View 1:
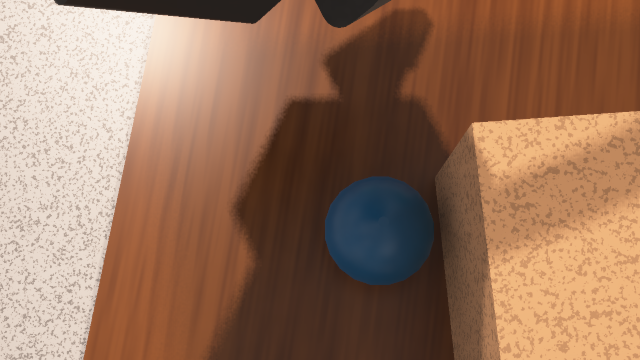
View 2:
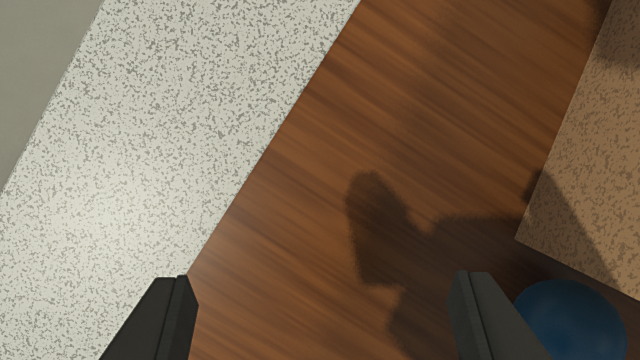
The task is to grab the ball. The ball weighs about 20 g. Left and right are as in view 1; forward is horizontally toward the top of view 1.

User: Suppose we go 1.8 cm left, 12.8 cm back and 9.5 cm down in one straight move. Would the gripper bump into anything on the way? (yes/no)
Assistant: yes
